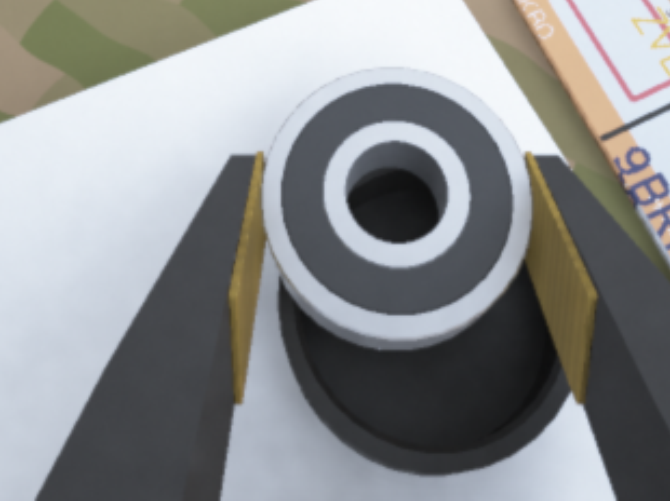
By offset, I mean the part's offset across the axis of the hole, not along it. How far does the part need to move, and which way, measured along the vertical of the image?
10.6 mm toward the bottom
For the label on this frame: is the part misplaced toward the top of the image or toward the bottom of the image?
Top
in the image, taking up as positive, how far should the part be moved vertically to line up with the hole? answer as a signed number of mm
-10.6 mm
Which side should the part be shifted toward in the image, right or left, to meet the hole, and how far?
Right, 5.5 mm
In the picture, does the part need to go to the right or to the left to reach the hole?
It needs to go to the right.
